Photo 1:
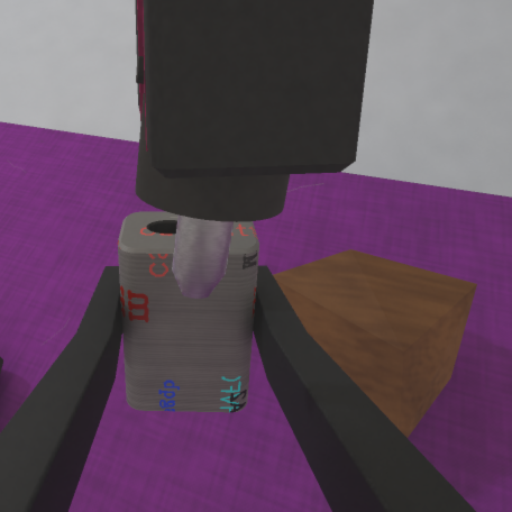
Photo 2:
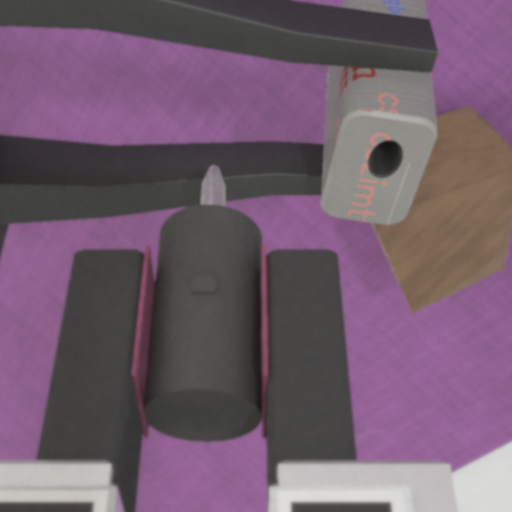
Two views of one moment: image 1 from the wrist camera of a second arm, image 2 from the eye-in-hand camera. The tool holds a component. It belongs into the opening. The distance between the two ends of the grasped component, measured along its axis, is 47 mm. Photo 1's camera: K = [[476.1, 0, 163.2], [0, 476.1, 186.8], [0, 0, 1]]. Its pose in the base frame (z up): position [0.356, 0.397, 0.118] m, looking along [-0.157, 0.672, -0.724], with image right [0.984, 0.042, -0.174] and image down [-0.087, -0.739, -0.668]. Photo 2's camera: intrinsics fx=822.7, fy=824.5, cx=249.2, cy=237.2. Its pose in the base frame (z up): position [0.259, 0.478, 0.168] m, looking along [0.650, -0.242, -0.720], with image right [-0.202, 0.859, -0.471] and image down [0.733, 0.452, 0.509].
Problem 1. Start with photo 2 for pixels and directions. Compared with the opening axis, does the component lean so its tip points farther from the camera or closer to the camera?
Closer
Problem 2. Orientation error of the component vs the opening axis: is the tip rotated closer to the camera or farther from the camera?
Closer
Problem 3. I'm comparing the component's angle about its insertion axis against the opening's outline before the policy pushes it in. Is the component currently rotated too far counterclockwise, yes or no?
Yes.
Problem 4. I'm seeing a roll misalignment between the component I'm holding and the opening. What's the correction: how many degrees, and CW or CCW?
7° CW
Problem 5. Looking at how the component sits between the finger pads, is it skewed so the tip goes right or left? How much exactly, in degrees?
Right, 1°
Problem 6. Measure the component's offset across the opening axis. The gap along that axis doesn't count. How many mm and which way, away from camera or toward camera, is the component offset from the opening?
1.2 mm away from the camera.
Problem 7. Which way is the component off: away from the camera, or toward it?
away
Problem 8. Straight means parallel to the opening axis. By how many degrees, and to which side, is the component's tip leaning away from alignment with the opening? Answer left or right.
5 degrees, left
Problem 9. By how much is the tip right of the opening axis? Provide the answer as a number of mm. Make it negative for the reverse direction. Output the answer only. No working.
-30.7
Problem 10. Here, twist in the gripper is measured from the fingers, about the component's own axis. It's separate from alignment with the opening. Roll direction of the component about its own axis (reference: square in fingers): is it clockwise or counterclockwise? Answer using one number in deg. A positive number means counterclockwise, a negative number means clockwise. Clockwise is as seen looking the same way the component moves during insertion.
0
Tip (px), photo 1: [195, 294]
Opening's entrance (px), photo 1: [169, 226]
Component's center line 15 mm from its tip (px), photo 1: [209, 194]
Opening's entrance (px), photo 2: [385, 159]
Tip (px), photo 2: [214, 172]
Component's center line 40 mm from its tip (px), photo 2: [204, 374]
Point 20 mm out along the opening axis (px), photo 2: [387, 241]
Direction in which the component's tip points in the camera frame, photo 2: [0.01, -0.82, 0.57]
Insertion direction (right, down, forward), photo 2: [0.09, -0.74, 0.66]
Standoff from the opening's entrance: 5.3 mm
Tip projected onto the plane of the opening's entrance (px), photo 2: [217, 152]
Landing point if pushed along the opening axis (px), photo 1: [195, 324]
